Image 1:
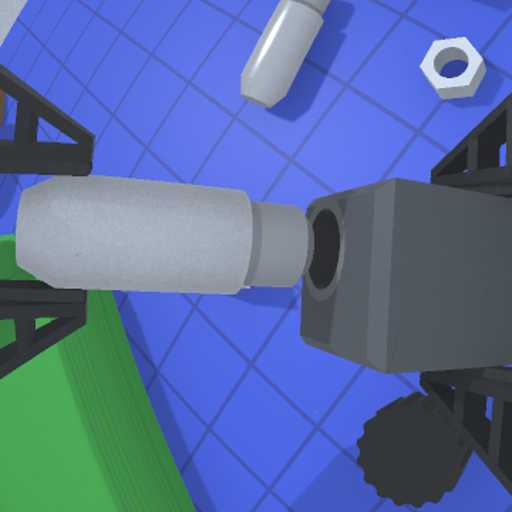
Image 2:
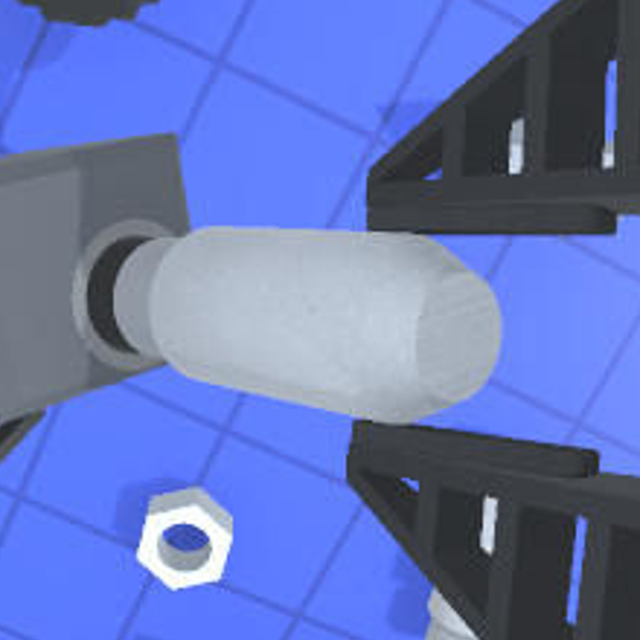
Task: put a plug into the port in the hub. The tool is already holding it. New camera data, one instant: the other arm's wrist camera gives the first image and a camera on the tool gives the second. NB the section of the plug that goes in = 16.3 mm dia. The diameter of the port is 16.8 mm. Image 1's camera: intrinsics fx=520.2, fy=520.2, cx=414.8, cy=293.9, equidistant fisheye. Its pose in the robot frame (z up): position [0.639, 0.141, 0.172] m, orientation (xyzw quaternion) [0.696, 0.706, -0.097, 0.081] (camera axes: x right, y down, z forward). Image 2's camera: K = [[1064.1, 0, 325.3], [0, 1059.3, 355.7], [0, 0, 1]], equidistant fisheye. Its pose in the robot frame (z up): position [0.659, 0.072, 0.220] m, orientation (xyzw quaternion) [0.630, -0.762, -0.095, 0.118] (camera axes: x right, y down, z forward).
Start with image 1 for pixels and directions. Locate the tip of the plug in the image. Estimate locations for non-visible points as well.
[302, 247]
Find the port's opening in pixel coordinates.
[322, 249]
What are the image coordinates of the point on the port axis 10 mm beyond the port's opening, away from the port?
[276, 245]
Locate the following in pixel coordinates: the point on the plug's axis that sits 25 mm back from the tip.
[179, 238]
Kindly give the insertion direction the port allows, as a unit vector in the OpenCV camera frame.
[0.83, 0.03, 0.55]
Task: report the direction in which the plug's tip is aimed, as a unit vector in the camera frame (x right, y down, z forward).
[0.80, 0.03, 0.60]
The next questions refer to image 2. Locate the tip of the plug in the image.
[155, 296]
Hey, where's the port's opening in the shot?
[136, 294]
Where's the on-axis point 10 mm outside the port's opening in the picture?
[179, 298]
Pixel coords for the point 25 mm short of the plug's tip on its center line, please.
[269, 311]
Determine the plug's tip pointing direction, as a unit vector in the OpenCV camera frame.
[-0.66, -0.12, 0.74]
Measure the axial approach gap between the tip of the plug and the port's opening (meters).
0.005 m
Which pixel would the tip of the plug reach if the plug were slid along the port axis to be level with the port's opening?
[137, 295]
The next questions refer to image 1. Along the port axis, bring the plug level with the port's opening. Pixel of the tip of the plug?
[322, 248]
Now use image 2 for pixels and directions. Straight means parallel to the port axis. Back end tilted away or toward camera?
toward
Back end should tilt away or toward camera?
away
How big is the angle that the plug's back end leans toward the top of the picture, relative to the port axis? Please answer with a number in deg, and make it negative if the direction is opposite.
-1
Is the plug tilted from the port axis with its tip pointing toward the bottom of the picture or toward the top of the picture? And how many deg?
Up, 1°
